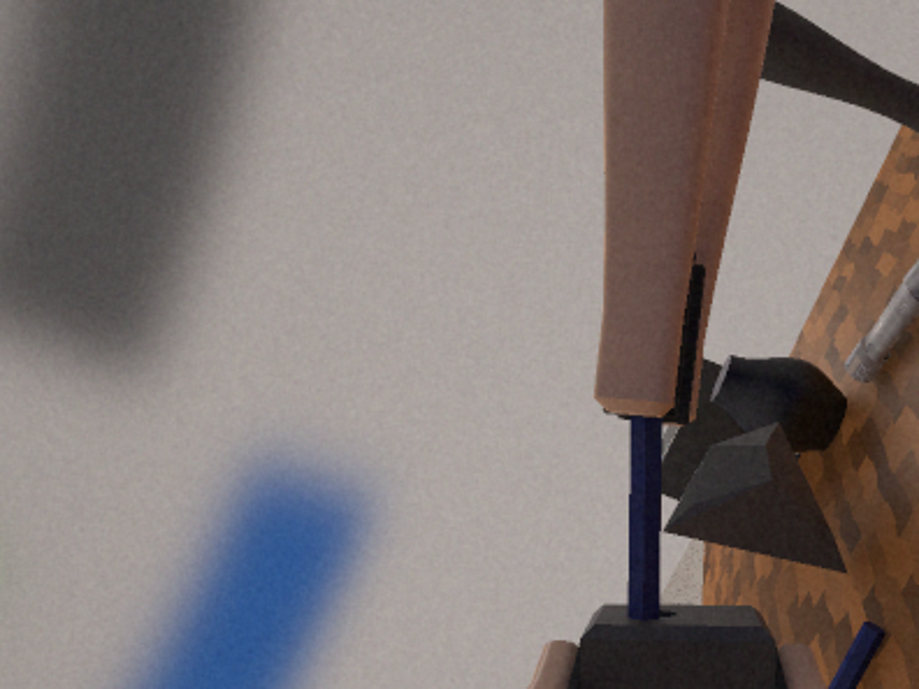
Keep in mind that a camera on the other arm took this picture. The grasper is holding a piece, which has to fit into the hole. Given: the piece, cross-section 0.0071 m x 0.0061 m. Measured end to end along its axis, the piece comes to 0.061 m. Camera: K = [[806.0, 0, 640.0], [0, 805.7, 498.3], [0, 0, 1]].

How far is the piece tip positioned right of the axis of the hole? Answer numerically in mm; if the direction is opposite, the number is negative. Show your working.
Tip at (643, 617), hole at (660, 613)
Gap along the axis ≈ 0.2 mm
Pushed straight in, it lands at (643, 618)
Its miss has a component of 16.5 px left
Scale that way ≈ 4.97 px/mm
Offset = 16.5 / 4.97 = 3.3 mm
So: -3.3

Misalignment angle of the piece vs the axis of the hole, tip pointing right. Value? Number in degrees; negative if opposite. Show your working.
Tip at (643, 617)
30 mm back along its center line: (645, 465)
If it were straight, that would be at (644, 465)
The difference has a component of 1.7 px right
At about 5.08 px/mm, that's 1.7 / 5.08 = 0.3 mm
Its back end leans asin(0.3 / 30) = 1° that way, so its tip points left
So: -1

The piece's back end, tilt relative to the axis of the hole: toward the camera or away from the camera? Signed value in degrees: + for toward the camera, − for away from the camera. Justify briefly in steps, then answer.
If it were straight, the piece would be seen about 79° from end-on
It's seen about 80° from end-on
Its back end leans 80 - 79 = 1° away from the camera, so its tip points toward the camera
So: -1

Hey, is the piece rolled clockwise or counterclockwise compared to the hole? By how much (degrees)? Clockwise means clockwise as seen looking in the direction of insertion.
Can't tell exactly from this view: somewhere between 16 degrees clockwise and 14 degrees counterclockwise. A closer look or another angle would help.

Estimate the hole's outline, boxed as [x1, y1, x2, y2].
[644, 610, 676, 617]

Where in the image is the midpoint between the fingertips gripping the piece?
(646, 418)

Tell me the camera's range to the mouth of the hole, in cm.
16.6 cm
